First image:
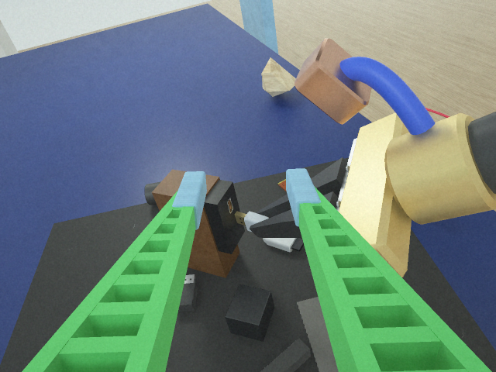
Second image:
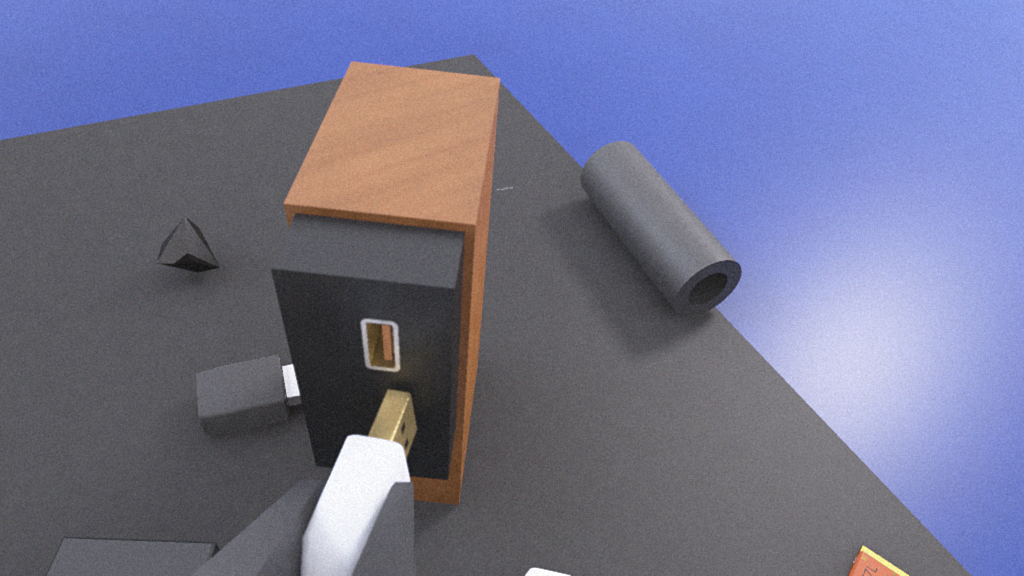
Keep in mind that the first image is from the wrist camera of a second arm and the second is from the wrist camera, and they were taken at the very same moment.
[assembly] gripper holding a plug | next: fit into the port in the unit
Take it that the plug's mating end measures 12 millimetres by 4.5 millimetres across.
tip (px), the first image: [237, 217]
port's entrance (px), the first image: [230, 205]
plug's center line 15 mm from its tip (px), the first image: [251, 221]
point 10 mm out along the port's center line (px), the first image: [240, 207]
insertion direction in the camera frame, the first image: [-0.90, -0.14, 0.40]
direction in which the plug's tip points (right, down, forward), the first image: [-0.84, -0.23, 0.49]
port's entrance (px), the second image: [381, 346]
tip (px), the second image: [403, 409]
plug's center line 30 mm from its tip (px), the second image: [344, 559]
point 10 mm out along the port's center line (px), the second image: [368, 392]
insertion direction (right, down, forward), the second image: [0.07, -0.71, 0.70]
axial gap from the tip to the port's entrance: 1 mm
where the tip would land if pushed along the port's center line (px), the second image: [404, 403]
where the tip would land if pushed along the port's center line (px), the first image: [235, 216]

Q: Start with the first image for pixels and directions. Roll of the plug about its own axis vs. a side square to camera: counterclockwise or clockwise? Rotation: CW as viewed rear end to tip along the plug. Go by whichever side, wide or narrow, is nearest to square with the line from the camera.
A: clockwise

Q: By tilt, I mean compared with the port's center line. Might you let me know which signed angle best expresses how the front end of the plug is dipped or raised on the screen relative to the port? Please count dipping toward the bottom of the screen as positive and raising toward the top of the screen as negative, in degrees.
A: -6°

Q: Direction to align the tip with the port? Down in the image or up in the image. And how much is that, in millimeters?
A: up, 8 mm

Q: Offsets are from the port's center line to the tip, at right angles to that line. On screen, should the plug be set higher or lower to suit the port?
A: higher

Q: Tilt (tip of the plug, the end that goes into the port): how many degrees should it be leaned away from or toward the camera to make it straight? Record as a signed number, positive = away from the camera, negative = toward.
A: -5°

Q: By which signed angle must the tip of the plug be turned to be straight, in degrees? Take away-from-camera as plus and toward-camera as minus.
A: -5°

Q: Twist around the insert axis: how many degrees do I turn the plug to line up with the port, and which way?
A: 5°, clockwise

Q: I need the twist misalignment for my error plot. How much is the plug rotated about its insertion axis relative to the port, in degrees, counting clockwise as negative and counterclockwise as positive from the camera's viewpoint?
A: 5°

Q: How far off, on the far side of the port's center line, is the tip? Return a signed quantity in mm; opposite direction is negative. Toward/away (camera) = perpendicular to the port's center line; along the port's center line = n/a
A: 15

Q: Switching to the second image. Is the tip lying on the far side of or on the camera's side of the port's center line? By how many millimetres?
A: far side, 16 mm

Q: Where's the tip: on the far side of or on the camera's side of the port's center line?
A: far side
